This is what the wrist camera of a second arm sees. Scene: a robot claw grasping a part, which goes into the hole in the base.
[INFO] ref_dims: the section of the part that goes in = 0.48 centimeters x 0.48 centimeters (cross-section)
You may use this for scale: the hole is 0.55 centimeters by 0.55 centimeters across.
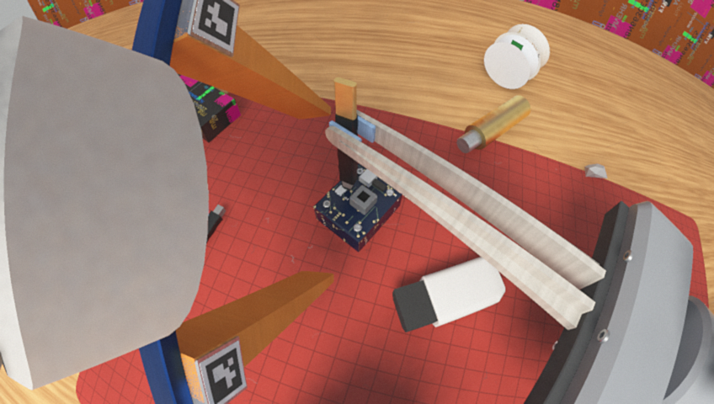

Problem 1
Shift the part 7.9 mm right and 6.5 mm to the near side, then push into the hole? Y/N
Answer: No. Twist the part 14° clockwise, as seen from its upper end. Then make that move, and push it straight in.

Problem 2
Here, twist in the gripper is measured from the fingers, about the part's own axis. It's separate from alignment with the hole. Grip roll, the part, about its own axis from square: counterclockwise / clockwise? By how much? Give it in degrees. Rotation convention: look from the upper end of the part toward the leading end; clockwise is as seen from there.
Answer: Hard to tell from this view: somewhere between 12° clockwise and 18° counterclockwise. A closer look or another angle would help.

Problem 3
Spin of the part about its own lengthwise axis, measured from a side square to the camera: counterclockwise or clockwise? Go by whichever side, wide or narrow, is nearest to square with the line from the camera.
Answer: clockwise

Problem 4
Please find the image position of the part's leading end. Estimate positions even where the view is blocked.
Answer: [348, 184]

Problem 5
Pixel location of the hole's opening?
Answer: [363, 196]

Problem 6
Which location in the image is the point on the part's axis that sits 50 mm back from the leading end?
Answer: [346, 118]

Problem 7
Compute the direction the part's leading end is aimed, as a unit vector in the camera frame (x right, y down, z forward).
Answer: [0.00, 0.49, 0.87]

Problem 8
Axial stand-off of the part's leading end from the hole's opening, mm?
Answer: 1.8 mm

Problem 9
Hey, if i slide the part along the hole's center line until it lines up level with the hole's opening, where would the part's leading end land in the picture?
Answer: [348, 186]
